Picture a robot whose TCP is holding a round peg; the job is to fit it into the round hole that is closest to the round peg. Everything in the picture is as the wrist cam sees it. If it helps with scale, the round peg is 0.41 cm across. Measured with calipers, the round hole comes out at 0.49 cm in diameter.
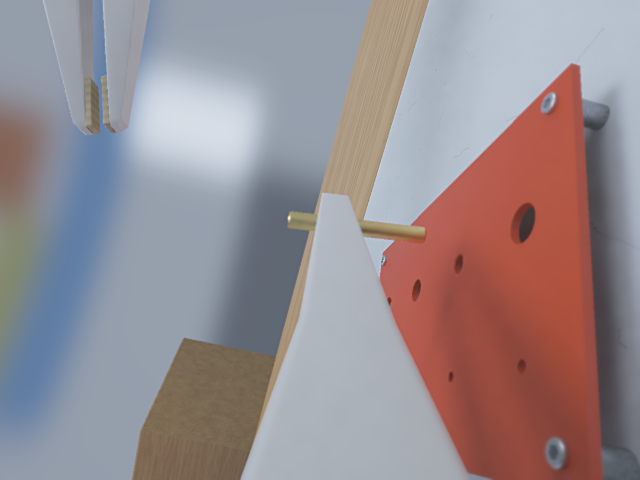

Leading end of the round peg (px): (424, 235)
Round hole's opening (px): (457, 264)
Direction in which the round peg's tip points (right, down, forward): [0.99, 0.12, 0.04]
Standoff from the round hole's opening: 10.2 mm
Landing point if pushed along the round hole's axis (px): (463, 245)

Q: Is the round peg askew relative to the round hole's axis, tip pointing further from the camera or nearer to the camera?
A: Nearer

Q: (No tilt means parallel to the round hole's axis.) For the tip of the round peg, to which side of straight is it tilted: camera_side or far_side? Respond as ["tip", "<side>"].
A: ["tip", "camera_side"]

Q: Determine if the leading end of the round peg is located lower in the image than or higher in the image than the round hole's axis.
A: Higher

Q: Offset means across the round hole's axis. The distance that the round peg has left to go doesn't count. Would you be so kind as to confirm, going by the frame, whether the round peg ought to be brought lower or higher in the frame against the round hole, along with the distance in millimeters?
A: Lower, 4.9 mm

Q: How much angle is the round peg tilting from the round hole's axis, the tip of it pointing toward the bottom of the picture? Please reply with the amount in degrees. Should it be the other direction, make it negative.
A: -6.8
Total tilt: 7.6°
